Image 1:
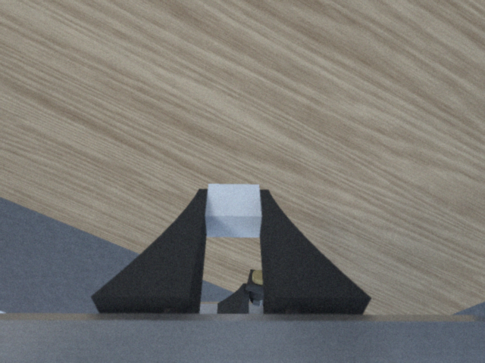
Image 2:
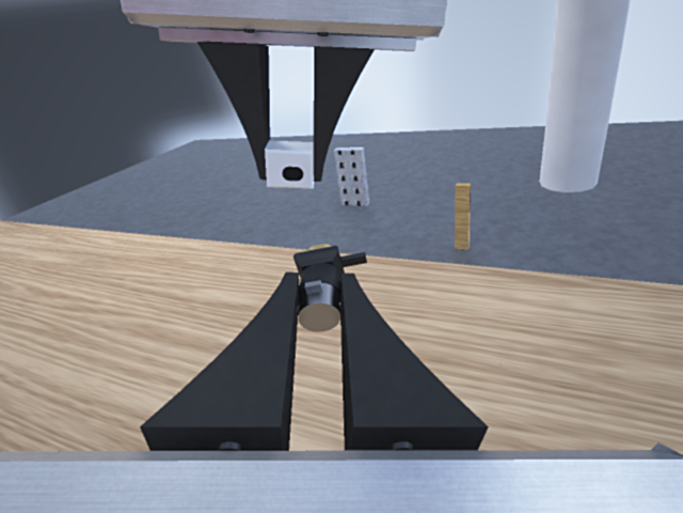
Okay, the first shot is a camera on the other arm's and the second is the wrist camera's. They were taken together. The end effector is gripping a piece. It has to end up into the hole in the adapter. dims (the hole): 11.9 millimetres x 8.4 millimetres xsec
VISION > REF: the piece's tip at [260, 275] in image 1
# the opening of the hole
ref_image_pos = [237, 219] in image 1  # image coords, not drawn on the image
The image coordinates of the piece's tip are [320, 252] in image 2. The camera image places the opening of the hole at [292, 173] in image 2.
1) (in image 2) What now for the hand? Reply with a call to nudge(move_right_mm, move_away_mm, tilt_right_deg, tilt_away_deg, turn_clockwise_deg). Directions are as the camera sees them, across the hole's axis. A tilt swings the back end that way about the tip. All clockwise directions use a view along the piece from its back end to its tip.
nudge(-18.7, -4.2, -2, -3, 14)
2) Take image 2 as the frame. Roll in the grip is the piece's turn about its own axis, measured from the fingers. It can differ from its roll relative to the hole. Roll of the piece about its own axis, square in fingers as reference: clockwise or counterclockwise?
counterclockwise
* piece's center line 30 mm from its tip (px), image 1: [258, 292]
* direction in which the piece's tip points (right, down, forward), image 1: [0.00, -0.69, -0.72]
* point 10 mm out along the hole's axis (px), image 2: [291, 180]
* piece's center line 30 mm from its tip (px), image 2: [319, 300]
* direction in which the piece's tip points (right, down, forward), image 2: [-0.02, -0.59, 0.81]
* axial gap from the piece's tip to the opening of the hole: 6.95 cm
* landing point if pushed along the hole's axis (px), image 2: [325, 187]
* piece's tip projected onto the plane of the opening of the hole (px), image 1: [269, 209]
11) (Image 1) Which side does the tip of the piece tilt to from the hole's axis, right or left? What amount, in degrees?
left, 1.2°
